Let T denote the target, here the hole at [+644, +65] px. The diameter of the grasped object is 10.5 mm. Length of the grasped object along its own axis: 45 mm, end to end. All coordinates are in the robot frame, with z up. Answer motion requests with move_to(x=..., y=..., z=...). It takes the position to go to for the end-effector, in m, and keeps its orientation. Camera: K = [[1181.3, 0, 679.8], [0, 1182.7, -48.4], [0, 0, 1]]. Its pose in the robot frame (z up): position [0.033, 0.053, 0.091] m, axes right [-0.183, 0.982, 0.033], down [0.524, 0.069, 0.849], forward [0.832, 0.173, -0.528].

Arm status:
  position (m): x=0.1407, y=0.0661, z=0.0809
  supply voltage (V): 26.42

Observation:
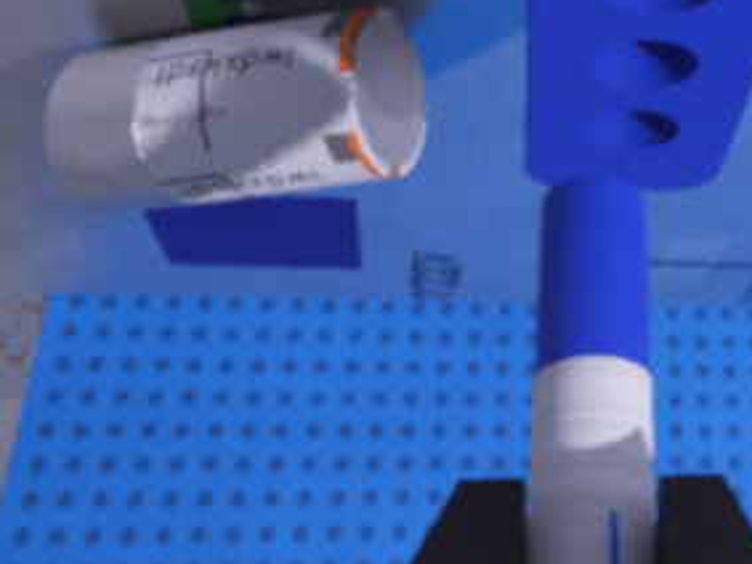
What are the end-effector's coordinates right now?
x=0.1407, y=0.0661, z=0.0809
